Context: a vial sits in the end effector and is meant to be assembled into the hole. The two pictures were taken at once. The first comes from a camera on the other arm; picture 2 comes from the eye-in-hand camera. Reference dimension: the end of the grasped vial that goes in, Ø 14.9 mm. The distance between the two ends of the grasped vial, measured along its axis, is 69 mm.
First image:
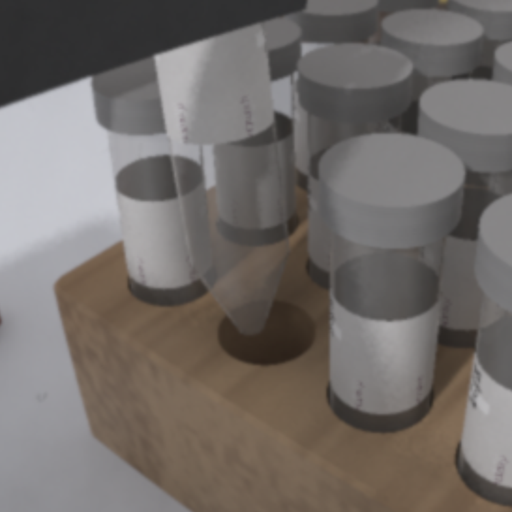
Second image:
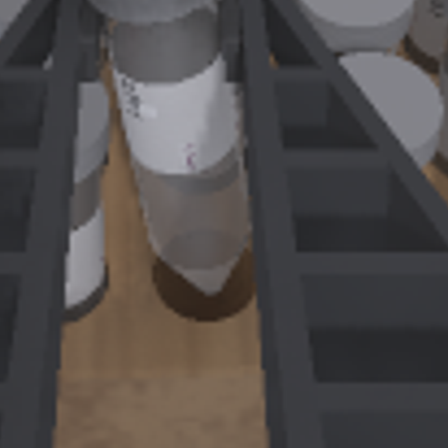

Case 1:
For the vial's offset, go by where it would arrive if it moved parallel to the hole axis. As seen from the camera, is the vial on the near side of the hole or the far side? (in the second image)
near
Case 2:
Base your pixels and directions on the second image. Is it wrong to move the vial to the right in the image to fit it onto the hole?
Yes
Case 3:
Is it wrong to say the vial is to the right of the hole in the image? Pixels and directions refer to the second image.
No
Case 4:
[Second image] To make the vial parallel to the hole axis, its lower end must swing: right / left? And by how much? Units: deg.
Left, 7°
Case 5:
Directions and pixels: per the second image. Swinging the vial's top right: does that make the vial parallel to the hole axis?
Yes
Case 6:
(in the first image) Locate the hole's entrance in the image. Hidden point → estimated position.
(266, 331)
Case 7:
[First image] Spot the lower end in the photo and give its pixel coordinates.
(251, 328)
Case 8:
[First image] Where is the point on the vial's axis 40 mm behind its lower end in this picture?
(214, 82)
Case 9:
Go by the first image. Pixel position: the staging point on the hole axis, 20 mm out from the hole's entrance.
(260, 228)
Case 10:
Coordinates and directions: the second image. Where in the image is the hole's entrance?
(205, 274)
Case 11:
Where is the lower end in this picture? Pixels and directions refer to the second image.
(210, 282)
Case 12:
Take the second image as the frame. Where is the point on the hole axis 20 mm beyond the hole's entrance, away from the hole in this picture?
(208, 191)
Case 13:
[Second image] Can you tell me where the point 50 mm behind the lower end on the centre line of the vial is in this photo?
(167, 47)
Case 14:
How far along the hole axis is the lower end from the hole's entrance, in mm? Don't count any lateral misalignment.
3.6 mm
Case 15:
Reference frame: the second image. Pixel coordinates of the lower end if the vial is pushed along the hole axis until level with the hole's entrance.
(210, 296)
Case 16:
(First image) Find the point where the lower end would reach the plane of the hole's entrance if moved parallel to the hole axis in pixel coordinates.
(252, 345)
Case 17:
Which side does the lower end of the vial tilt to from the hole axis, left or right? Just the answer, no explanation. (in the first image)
Right
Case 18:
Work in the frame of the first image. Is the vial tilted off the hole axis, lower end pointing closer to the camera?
Yes
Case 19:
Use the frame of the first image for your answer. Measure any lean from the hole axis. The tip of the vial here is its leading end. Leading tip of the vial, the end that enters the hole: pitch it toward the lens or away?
Away
